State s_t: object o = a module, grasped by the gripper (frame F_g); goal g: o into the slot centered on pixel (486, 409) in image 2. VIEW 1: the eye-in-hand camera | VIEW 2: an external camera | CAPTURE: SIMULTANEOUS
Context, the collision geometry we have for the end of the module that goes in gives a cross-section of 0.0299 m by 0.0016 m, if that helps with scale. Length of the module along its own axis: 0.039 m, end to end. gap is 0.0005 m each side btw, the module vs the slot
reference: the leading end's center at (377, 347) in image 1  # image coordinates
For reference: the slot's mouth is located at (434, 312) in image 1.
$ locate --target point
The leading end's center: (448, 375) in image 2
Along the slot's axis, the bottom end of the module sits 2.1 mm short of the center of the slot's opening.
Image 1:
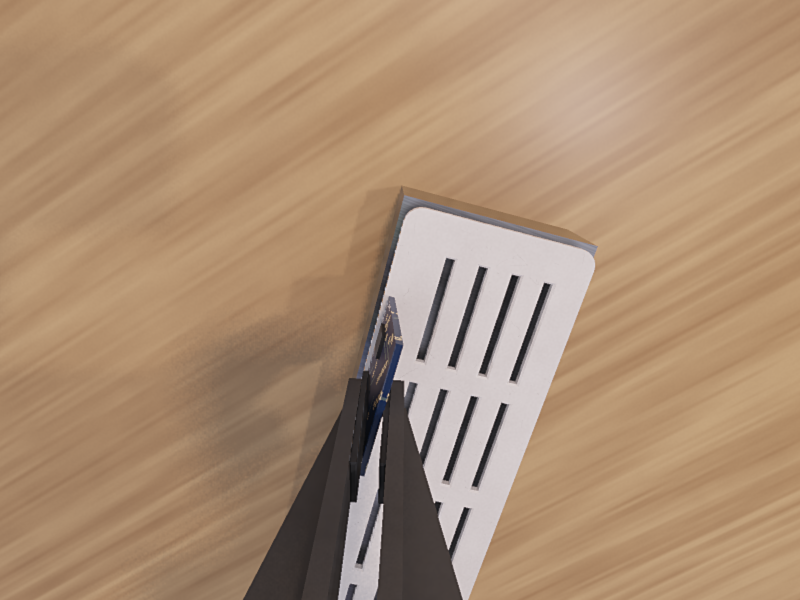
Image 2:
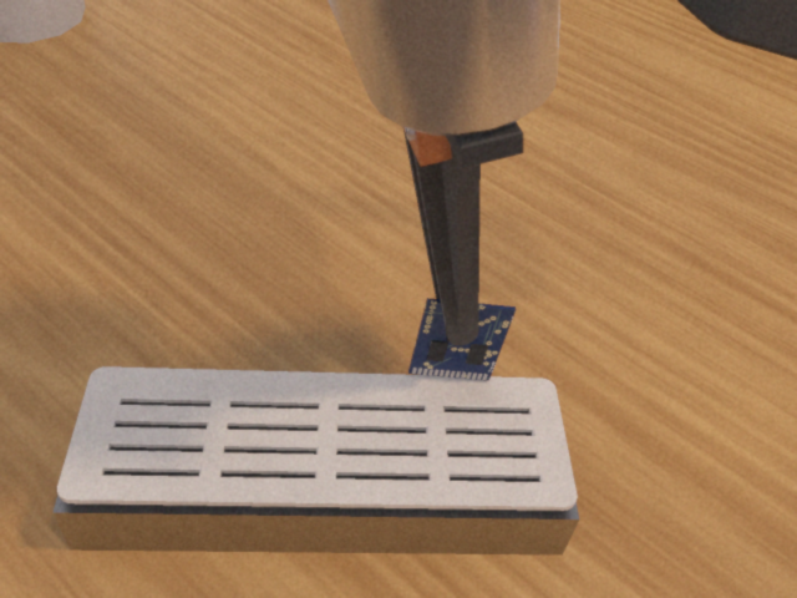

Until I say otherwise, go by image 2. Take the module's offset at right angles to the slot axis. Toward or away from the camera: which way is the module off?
Away from the camera
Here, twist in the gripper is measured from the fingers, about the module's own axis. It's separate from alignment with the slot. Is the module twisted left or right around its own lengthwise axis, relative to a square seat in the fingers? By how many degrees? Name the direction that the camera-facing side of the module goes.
13 deg left
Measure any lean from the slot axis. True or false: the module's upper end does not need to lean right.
true
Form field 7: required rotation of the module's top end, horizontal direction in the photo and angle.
Left, 4°
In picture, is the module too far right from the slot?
No
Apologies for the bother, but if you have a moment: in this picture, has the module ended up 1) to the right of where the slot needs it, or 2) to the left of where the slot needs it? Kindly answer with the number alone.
2
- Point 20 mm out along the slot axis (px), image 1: (442, 340)
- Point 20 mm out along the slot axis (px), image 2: (496, 374)
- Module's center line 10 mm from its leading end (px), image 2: (454, 358)
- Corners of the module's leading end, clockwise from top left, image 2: (408, 370), (488, 377), (489, 381), (408, 374)
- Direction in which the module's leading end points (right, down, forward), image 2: [-0.15, 0.67, 0.73]
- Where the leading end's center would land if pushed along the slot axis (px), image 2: (448, 379)
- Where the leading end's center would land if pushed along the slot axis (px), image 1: (377, 344)
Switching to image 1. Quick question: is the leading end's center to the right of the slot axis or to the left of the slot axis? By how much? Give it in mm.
17 mm left
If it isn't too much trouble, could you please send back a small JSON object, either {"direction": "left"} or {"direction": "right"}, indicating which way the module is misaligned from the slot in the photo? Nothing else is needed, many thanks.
{"direction": "left"}
